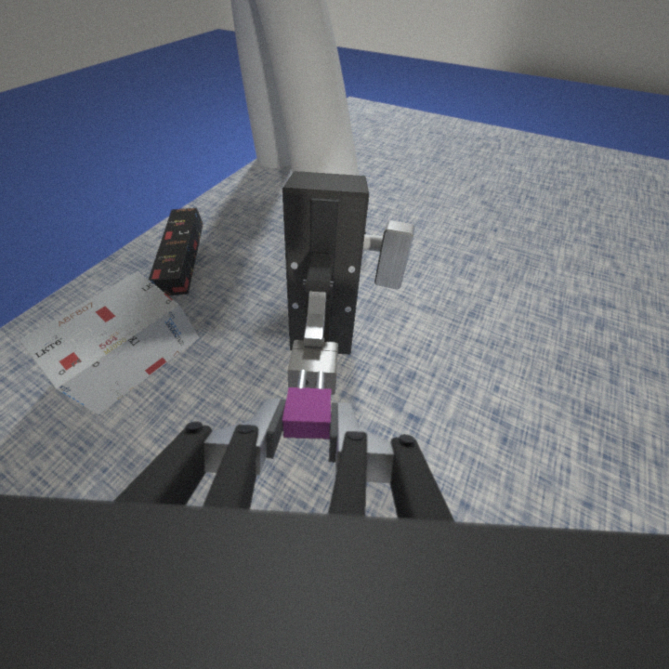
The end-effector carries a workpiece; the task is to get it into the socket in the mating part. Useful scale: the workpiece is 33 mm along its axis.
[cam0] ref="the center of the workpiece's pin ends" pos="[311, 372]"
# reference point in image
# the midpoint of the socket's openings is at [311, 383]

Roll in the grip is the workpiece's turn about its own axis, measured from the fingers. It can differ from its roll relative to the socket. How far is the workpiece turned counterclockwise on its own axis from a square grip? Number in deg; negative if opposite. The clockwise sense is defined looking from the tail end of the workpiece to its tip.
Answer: 0
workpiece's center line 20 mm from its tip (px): [308, 404]
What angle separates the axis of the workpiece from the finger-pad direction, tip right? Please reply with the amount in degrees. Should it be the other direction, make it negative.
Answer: -2
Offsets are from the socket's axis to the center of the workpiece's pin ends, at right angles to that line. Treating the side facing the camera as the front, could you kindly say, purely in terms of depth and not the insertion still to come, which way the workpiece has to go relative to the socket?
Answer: Toward the back
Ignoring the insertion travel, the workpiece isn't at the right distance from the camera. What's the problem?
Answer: It's too close to the camera.
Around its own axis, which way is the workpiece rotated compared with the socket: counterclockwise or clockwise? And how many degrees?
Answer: 0°
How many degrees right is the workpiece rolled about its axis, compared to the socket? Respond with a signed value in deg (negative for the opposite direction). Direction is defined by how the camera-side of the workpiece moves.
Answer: 0
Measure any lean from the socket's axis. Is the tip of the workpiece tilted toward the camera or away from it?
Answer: away
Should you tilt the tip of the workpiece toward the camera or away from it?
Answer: toward
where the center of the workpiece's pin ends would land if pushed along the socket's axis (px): [313, 360]
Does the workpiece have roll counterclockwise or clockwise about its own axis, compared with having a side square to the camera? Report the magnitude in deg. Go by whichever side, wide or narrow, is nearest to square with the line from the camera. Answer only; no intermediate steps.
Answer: 3° counterclockwise
